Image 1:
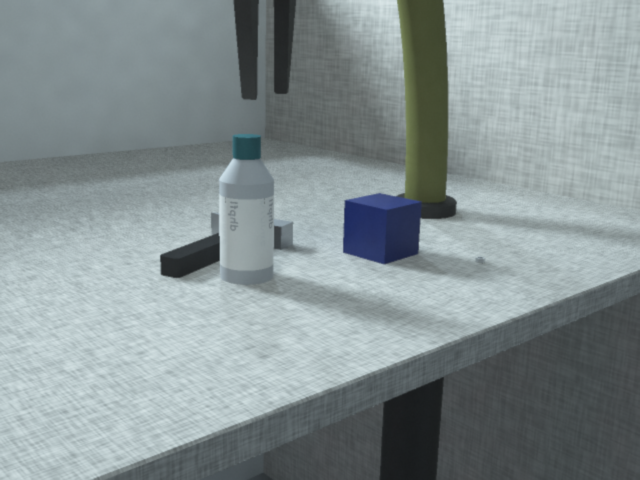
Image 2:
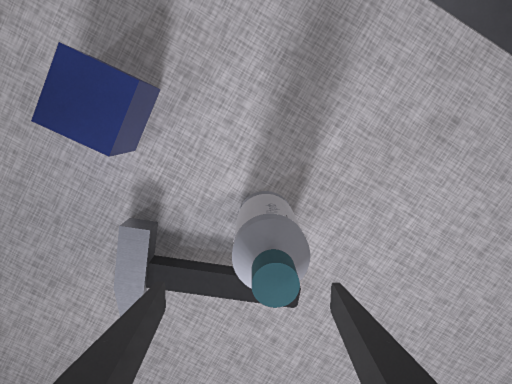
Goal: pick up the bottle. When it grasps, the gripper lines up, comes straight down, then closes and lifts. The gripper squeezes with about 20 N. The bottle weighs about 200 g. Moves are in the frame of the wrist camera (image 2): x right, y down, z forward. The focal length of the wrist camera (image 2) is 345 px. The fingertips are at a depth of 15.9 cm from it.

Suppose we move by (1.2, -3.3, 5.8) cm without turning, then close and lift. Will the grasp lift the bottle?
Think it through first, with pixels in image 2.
Open fingertips: (209, 214) and (330, 215)
Their height above the table: 12.2 cm
Way in: clear.
Between the pads: nothing. They close 1.4 cm to the side of it.
Answer: No.

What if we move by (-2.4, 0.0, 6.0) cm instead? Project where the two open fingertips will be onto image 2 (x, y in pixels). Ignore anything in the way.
(152, 266) and (272, 267)

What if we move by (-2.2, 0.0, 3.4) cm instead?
(142, 276) and (279, 277)

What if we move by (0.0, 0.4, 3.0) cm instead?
(179, 286) and (318, 287)

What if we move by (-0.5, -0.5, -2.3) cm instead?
(138, 299) and (330, 300)

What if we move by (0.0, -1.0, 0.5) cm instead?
(168, 269) and (328, 270)

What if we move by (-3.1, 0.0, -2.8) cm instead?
(62, 317) and (265, 318)

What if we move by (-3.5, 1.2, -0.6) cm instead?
(82, 325) and (254, 325)

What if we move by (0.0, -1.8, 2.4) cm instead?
(177, 247) and (320, 249)
